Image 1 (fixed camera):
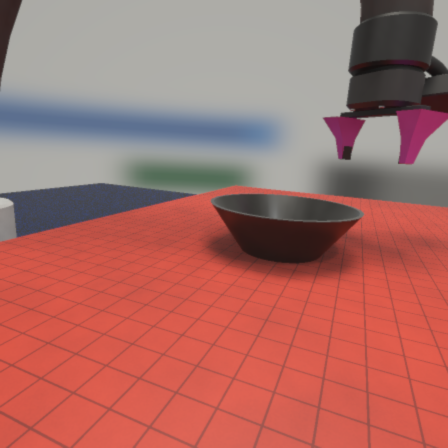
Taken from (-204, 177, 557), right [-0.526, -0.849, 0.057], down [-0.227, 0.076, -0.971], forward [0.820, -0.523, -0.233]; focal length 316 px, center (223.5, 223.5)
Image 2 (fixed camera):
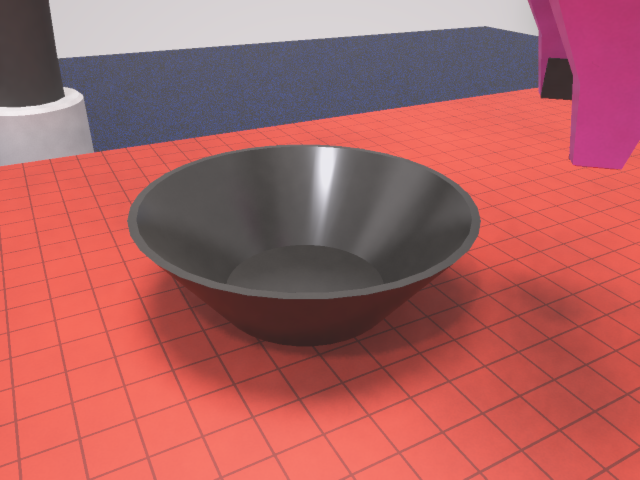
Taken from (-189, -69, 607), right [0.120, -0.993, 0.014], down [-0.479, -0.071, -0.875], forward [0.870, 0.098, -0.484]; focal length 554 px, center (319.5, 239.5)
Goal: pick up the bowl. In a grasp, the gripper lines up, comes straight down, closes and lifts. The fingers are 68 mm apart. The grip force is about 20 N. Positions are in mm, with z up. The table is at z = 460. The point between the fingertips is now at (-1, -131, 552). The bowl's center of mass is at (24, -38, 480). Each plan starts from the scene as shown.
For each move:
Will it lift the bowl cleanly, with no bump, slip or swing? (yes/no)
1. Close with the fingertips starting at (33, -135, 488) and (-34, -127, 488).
no
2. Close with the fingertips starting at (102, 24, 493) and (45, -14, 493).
no
